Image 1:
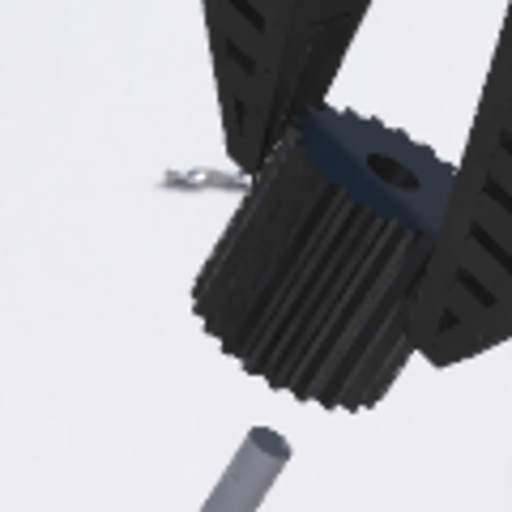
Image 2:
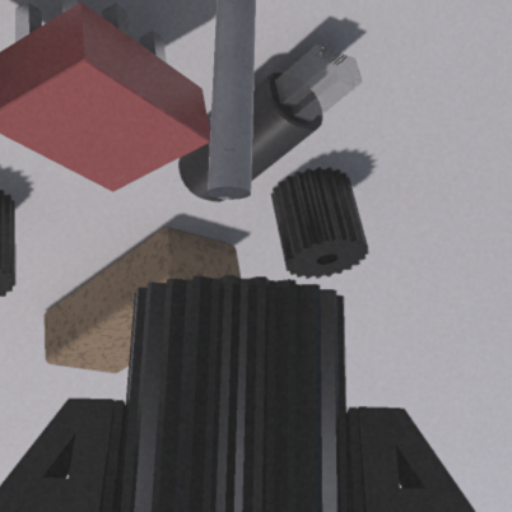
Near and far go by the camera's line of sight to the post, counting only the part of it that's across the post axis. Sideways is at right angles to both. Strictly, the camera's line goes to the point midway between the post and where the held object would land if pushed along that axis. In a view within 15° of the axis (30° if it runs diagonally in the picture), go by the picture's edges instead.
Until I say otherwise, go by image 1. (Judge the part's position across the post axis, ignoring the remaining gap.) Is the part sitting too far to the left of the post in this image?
Yes

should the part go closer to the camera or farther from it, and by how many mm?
farther from the camera, 3.8 mm
